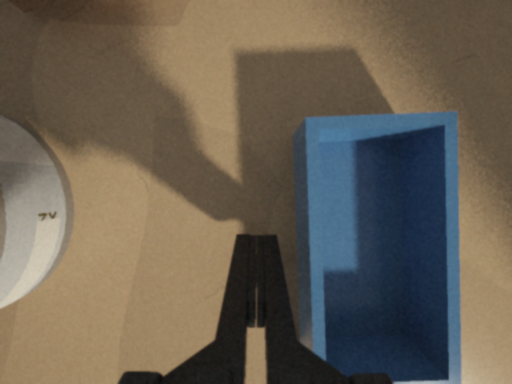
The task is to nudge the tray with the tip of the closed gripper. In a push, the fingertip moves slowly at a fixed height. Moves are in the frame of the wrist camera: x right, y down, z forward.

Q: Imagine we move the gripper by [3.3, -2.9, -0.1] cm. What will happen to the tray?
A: It slides, and turns clockwise by about 30° (seen from above).
